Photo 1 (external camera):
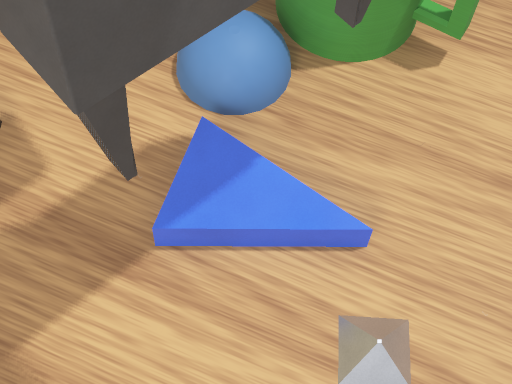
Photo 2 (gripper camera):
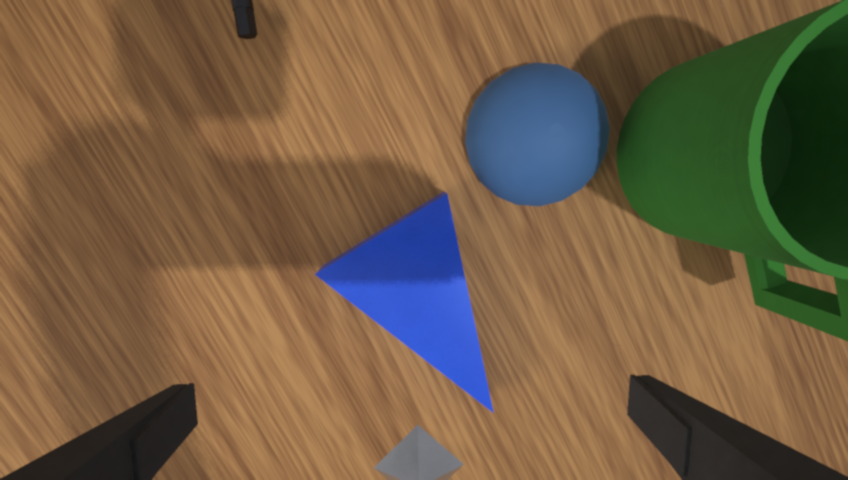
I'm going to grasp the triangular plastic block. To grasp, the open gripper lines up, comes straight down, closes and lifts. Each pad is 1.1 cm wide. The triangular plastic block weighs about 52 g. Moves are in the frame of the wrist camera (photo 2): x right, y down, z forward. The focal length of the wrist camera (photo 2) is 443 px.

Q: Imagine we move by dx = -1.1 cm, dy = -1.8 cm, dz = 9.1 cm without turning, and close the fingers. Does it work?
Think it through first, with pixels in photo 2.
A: Open fingertips: [276, 288] and [511, 285]
Their height above the table: 0.9 cm
Way in: clear.
The fingers overlap it by 1.0 cm from their tips.
Width at the pads: 6.1 cm
Once gripped, the pads press on it about 20° from head-on.
Weight: about 52 g
Center of mass: [419, 291], 0.7 cm horizontally from the middle of where it's gripped
The pads can hold that.
Answer: Yes

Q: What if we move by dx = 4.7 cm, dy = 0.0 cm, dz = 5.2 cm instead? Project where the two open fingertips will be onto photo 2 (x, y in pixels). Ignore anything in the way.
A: [403, 349] and [691, 344]
